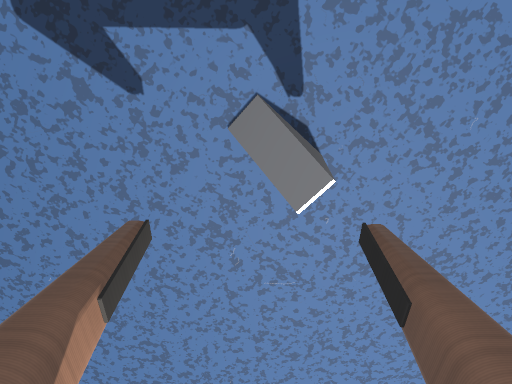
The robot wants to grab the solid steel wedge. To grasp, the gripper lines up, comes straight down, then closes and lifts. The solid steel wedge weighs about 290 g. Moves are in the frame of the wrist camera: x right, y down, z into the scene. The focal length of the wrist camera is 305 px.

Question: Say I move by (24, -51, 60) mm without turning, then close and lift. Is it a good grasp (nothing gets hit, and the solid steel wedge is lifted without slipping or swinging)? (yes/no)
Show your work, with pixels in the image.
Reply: Open fingertips: (226, 130) and (367, 132)
Their height above the table: 15 mm
Way in: clear.
The fingers overlap it by 12 mm from their tips.
They meet a corner or a slope.
That's too steep for friction to hold.
Answer: no

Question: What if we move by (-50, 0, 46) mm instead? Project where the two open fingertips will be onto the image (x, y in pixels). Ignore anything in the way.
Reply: (87, 218) and (239, 221)

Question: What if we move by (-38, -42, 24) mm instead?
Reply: (87, 135) and (262, 137)
